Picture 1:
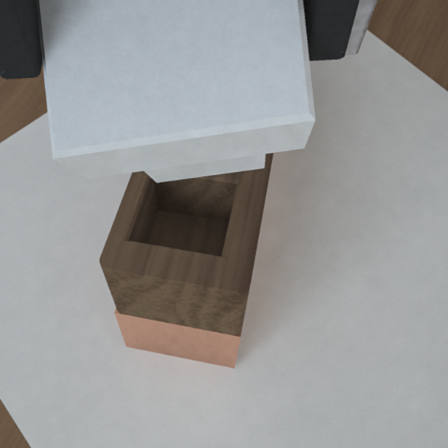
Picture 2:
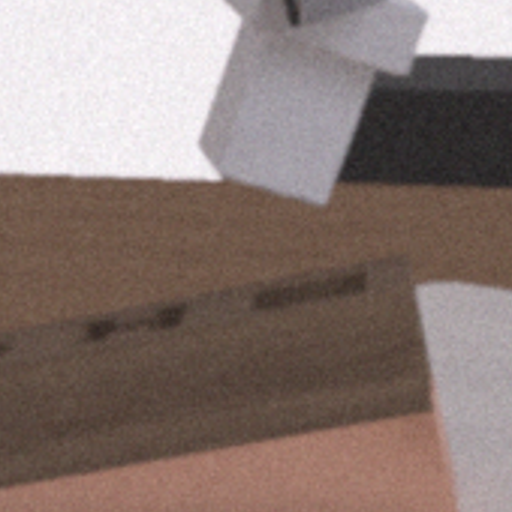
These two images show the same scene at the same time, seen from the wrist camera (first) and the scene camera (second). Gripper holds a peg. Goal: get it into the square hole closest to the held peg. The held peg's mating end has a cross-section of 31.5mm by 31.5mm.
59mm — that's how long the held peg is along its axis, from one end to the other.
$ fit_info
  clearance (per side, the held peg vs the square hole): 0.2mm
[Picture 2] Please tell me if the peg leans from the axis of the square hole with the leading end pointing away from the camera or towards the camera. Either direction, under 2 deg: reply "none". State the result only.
Away
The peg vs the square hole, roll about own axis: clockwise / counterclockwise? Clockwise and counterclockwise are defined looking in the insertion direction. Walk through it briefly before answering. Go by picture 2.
Across its leading end, its midline runs from (209, 163) to (307, 192)
Matched to the square hole, that would run from (208, 160) to (308, 195)
So it's rolled about 16° counterclockwise
=> Counterclockwise
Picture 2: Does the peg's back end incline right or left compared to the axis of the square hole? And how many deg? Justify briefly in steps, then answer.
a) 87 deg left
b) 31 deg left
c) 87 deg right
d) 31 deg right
Leading end at (258, 178)
30 mm back along its center line: (296, 74)
If it were straight, that would be at (236, 70)
The difference has a component of 58.0 px right
At about 3.72 px/mm, that's 58.0 / 3.72 = 15.6 mm
Its back end leans asin(15.6 / 30) = 31° that way, so its leading end points left
=> d
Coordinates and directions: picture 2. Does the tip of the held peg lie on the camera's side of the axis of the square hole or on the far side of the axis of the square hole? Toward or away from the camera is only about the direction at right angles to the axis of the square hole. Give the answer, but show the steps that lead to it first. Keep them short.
Picture 2: leading end at (258, 178), square hole at (306, 290)
Picture 1: leading end at (204, 122), square hole at (184, 209)
Let g be the gap along the axis, d the offset away from picture 2's camera, and s the offset to the right in picture 2
s ≈ -6.6 mm
In picture 2 it looks 33.2 mm out along the axis: 0.98 g + 0.19 d = 33.2
In picture 1 it looks 7.0 mm across the axis (right is positive): 0.98 d - 0.17 s = 7.0
Solving: g = 32.7 mm, d = 6.0 mm
=> Far side
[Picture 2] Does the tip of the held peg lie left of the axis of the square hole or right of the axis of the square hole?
Left
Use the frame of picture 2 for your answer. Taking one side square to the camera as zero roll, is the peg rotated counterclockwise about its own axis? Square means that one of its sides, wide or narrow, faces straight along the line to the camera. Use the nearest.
Yes
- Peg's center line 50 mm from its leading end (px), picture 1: (173, 32)
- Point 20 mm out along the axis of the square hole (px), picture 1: (182, 168)
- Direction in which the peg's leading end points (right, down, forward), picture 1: [0.13, -0.02, 0.99]
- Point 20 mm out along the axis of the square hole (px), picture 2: (292, 220)
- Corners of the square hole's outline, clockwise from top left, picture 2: (253, 290), (365, 268), (362, 291), (245, 314)
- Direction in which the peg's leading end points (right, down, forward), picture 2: [-0.31, 0.89, 0.33]
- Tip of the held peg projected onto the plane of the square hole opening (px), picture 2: (282, 291)
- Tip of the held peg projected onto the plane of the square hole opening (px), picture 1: (203, 196)
